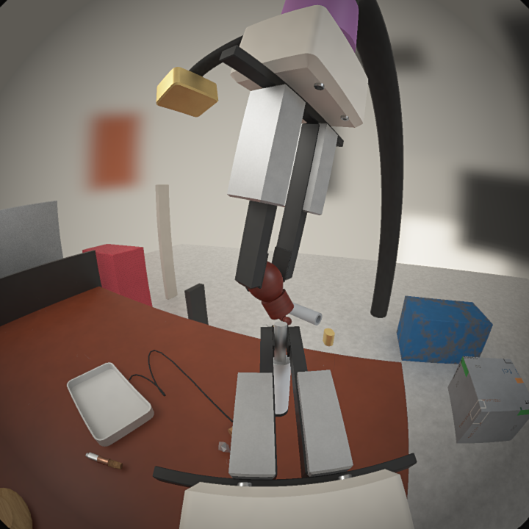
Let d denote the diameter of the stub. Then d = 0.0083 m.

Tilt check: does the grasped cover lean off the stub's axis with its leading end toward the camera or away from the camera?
away

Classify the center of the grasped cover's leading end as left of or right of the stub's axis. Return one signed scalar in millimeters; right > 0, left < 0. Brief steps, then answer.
Leading end at (282, 311), stub at (280, 323)
Gap along the axis ≈ 10.6 mm
Pushed straight on, it lands at (281, 328)
Its miss has a component of 1.2 px right
Scale that way ≈ 1.61 px/mm
Offset = 1.2 / 1.61 = 0.7 mm
Final answer: 0.7

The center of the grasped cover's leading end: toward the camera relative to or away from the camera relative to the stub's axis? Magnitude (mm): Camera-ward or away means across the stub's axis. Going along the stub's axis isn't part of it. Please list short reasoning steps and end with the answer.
Leading end at (282, 311), stub at (280, 323)
Gap along the axis ≈ 10.6 mm
Pushed straight on, it lands at (281, 328)
Its miss has a component of 4.1 px toward the camera
Scale that way ≈ 0.63 px/mm
Offset = 4.1 / 0.63 = 6.5 mm
Final answer: toward, 6.5 mm

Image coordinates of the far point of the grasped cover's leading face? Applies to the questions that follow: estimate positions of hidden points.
(281, 306)

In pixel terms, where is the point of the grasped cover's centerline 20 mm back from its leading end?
(265, 283)

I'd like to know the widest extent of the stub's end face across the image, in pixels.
13 px

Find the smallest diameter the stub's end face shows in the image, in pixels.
5 px

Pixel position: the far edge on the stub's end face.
(280, 321)

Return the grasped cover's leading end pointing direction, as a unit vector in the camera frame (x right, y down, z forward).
[0.49, 0.86, 0.16]

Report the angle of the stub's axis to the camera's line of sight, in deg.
67°

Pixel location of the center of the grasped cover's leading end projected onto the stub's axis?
(281, 308)
